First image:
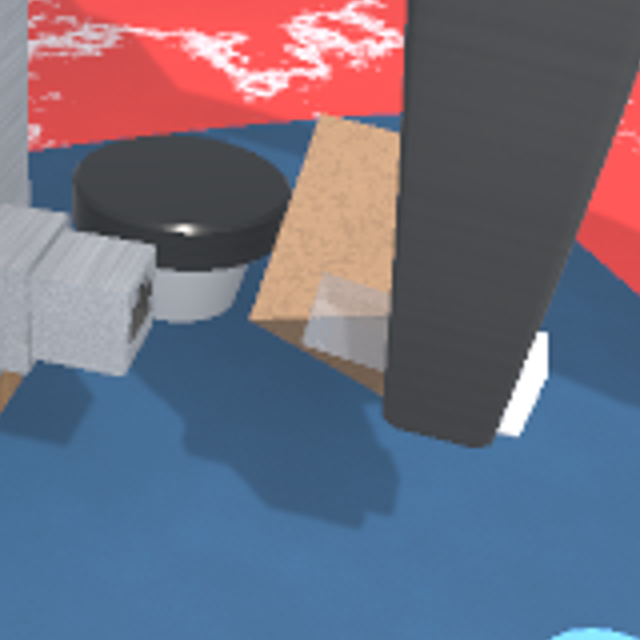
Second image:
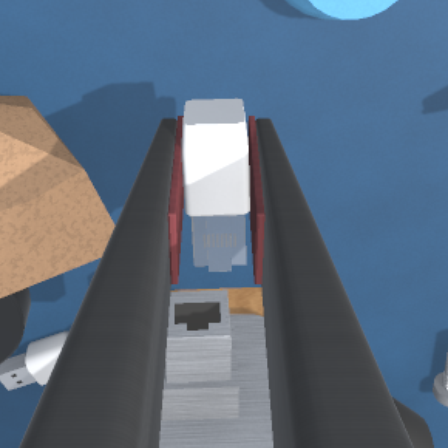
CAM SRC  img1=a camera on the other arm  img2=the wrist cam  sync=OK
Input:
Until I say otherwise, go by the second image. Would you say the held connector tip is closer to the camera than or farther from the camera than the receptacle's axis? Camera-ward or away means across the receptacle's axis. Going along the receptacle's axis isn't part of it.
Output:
Closer

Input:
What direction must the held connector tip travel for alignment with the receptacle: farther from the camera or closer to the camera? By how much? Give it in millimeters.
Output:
Farther, 10.2 mm

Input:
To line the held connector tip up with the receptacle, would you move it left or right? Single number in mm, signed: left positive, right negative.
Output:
5.6

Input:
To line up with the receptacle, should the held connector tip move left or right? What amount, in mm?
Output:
Left, 5.6 mm

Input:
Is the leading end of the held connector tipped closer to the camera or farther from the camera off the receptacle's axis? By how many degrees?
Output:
Closer, 8°

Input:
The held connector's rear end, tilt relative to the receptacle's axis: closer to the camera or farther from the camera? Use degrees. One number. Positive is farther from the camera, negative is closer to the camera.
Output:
8

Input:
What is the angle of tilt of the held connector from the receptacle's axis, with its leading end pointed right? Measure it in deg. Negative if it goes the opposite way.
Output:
2

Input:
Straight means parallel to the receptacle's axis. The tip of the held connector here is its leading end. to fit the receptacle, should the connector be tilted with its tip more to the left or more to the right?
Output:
left
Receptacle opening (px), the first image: (141, 310)
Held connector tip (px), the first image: (311, 308)
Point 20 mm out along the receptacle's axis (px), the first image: (260, 335)
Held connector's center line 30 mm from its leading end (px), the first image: (497, 373)
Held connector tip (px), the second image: (220, 257)
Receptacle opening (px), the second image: (197, 312)
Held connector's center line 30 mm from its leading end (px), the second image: (214, 136)
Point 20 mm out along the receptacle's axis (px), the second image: (196, 253)
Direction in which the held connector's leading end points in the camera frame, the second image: [0.04, 0.94, 0.34]
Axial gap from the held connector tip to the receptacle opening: 28.1 mm
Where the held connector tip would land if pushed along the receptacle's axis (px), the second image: (219, 344)
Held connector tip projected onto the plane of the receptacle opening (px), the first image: (134, 272)

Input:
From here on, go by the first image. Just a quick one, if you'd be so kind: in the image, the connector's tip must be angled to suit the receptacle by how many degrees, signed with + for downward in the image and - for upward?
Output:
+6°
